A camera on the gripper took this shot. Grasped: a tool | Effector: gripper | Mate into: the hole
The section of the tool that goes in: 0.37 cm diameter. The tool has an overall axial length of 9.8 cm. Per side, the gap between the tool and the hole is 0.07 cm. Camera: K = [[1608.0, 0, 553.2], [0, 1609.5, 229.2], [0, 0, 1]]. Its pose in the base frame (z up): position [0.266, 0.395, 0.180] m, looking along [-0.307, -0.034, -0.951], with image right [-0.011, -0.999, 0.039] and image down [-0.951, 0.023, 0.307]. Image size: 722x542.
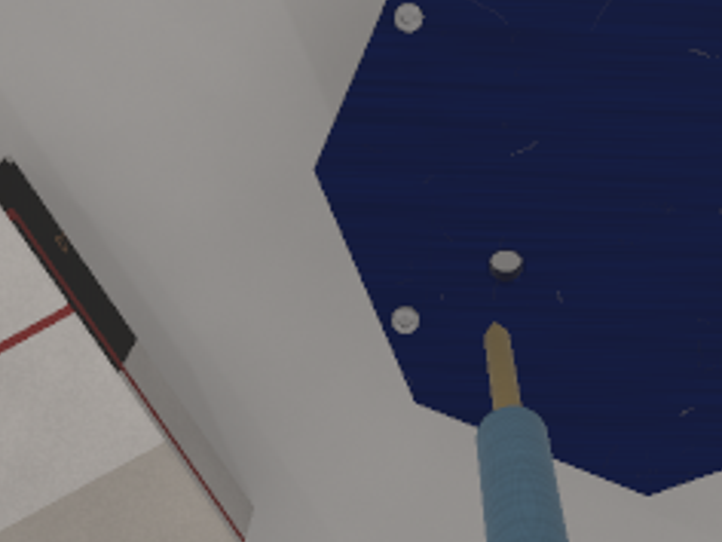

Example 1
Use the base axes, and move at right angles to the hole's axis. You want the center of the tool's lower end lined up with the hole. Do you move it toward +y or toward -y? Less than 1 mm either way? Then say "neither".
-y
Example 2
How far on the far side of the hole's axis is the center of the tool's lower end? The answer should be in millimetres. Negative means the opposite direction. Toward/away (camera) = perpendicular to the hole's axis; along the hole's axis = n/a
5.4
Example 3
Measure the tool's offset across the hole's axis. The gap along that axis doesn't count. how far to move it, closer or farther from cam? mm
closer, 5.4 mm
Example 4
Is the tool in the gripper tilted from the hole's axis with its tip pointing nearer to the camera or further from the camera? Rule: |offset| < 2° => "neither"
neither
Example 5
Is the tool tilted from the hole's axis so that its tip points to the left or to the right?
left
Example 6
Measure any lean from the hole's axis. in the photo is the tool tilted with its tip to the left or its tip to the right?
left
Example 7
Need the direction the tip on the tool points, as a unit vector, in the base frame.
[0.02, 0.05, -1.00]
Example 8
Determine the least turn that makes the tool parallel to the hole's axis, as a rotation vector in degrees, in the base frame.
[-3, 1, 0]
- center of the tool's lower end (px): (494, 323)
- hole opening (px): (506, 267)
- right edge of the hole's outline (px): (522, 266)
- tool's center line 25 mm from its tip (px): (505, 393)
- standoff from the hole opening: 10.3 mm
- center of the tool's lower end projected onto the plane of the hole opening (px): (494, 300)
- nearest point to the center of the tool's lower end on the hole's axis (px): (506, 289)
